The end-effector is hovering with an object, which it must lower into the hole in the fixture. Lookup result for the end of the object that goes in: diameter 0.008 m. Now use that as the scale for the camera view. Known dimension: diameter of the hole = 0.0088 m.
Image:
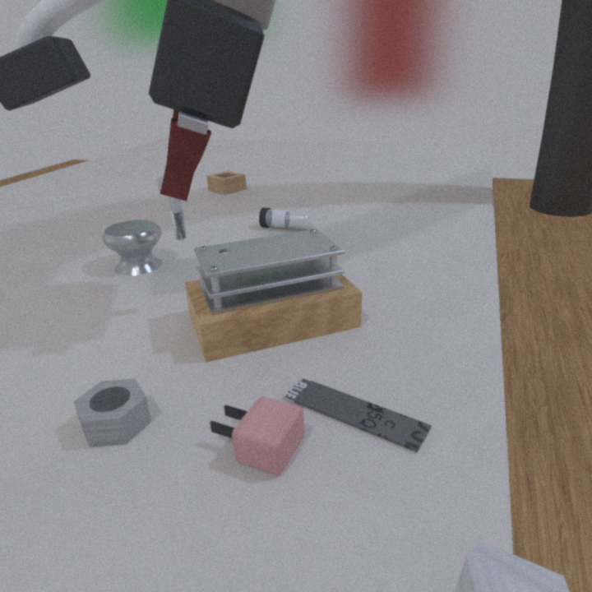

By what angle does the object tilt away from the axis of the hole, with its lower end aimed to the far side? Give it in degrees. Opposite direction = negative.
+11

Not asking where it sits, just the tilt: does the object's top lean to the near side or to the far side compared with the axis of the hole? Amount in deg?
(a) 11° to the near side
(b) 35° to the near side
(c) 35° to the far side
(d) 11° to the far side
a

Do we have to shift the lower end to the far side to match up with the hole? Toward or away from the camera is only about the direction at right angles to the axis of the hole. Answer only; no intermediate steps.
No
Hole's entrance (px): [224, 251]
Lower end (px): [180, 237]
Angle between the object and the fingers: 23°
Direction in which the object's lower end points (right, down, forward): [-0.02, 0.79, 0.62]
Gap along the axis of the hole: 3 mm
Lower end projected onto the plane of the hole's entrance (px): [181, 241]
